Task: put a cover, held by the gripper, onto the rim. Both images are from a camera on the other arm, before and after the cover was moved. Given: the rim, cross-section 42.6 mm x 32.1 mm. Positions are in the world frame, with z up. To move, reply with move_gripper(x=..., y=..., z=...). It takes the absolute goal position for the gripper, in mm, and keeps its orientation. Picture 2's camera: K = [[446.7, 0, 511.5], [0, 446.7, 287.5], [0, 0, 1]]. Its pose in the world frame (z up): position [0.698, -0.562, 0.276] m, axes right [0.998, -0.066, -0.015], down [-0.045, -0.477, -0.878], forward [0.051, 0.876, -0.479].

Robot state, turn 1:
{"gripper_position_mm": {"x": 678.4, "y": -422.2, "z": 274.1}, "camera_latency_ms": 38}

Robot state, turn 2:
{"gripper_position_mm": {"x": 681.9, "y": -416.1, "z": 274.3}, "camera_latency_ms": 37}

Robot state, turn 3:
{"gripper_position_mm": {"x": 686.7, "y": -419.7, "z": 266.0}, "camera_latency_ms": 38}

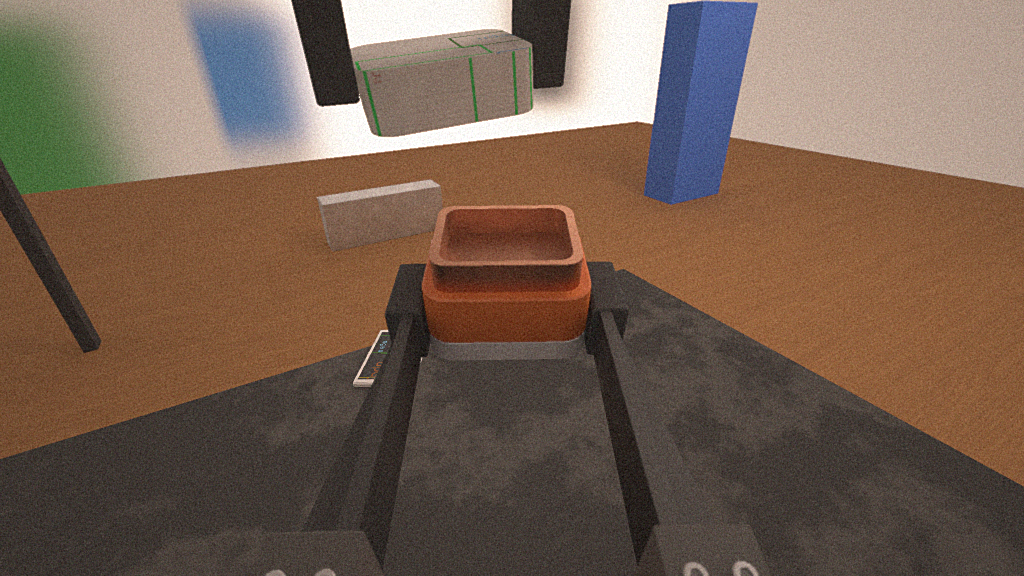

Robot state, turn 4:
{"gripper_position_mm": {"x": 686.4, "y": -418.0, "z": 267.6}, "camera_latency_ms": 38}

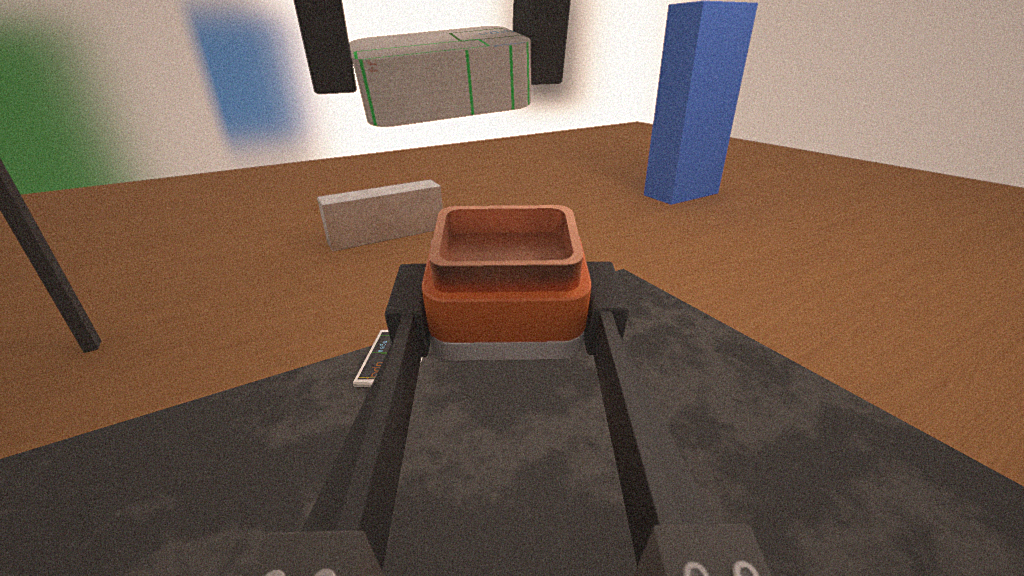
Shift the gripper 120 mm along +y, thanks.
move_gripper(x=686.4, y=-298.0, z=267.6)
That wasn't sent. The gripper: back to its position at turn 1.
move_gripper(x=678.4, y=-422.2, z=274.1)
